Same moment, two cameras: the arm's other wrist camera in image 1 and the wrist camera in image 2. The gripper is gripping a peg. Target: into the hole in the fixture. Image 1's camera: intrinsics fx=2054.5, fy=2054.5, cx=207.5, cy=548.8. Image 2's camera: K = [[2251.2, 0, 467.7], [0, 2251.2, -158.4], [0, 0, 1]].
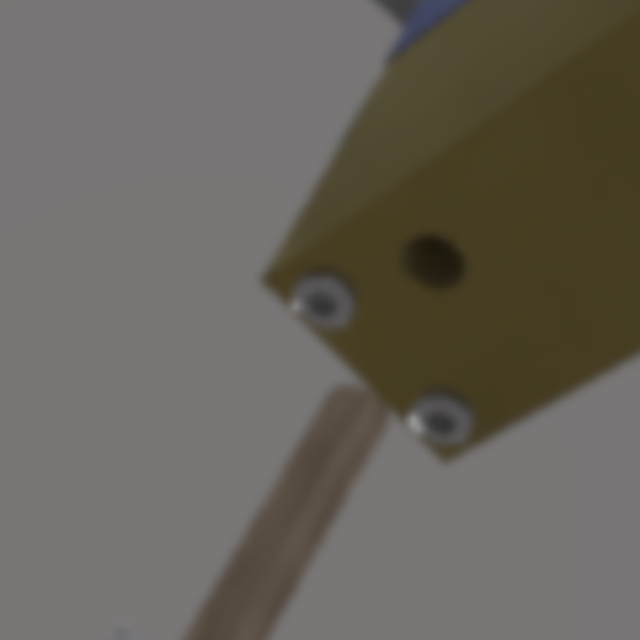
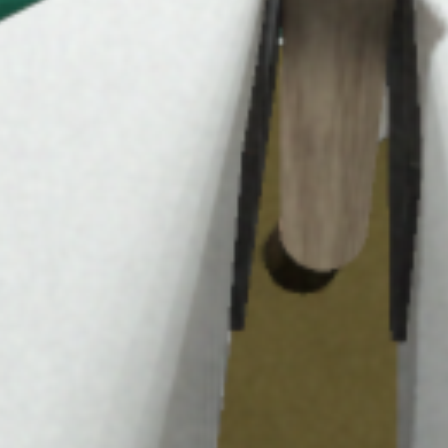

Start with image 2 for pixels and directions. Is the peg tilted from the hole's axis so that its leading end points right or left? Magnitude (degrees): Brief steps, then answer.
Leading end at [323, 227]
30 mm back along its center line: [333, 74]
If it were straight, that would be at [335, 145]
The difference has a component of 3.4 px left
At about 16.35 px/mm, that's 3.4 / 16.35 = 0.2 mm
Its back end leans asin(0.2 / 30) = 0° that way
Final answer: 0 degrees
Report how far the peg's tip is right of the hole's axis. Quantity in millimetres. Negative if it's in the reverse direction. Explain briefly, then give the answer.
Leading end at [323, 227], hole at [303, 253]
Gap along the axis ≈ 27.1 mm
Pushed straight in, it lands at [315, 281]
Its miss has a component of 13.1 px right
Scale that way ≈ 11.81 px/mm
Offset = 13.1 / 11.81 = 1.1 mm
Final answer: 1.1
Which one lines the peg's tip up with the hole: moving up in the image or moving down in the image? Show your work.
Leading end at [323, 227], hole at [303, 253]
Gap along the axis ≈ 27.1 mm
Pushed straight in, it lands at [315, 281]
Its miss has a component of 27.6 px down in the image
Scale that way ≈ 11.86 px/mm
Offset = 27.6 / 11.86 = 2.3 mm
Final answer: up
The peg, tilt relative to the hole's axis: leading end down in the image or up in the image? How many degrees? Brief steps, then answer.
Leading end at [323, 227]
30 mm back along its center line: [333, 74]
If it were straight, that would be at [335, 145]
The difference has a component of 71.9 px up in the image
At about 16.06 px/mm, that's 71.9 / 16.06 = 4.5 mm
Its back end leans asin(4.5 / 30) = 9° that way, so its leading end points down in the image
Final answer: down, 9 degrees
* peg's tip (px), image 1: [357, 409]
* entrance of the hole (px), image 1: [433, 263]
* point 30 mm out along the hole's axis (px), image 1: [341, 448]
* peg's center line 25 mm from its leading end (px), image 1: [244, 607]
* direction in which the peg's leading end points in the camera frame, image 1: [0.43, -0.72, 0.54]
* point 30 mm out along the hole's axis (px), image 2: [309, 188]
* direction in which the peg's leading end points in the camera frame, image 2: [-0.08, 0.47, 0.88]
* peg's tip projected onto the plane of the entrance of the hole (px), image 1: [440, 244]
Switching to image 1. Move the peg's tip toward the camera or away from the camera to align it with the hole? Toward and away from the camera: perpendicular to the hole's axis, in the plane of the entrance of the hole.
away
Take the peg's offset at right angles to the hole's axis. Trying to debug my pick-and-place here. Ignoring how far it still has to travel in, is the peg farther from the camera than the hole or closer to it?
Closer
